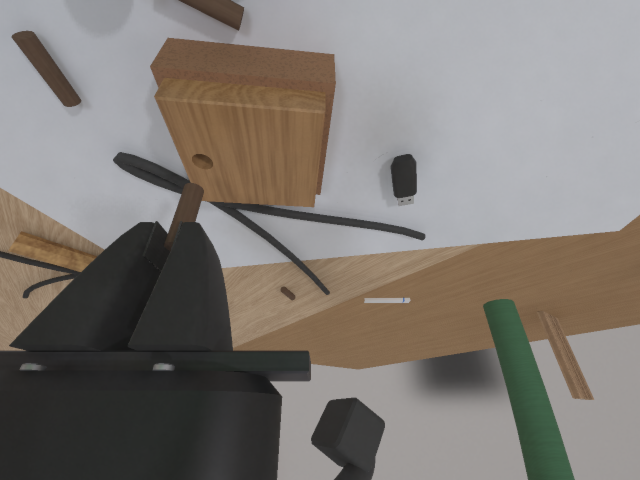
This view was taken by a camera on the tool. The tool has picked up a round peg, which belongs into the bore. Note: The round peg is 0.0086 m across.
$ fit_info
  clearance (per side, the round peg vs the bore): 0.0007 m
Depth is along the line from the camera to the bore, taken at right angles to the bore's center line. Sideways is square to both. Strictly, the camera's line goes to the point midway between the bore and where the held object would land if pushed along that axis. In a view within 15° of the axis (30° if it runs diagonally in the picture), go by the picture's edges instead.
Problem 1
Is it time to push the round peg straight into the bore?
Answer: Yes. It's lined up and straight, so slide it straight in.
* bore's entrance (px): [202, 161]
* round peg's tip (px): [194, 189]
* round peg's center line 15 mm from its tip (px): [185, 215]
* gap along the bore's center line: 17.7 mm
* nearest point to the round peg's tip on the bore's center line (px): [194, 188]
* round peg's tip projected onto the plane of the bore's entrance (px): [202, 162]
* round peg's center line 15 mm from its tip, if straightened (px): [185, 215]
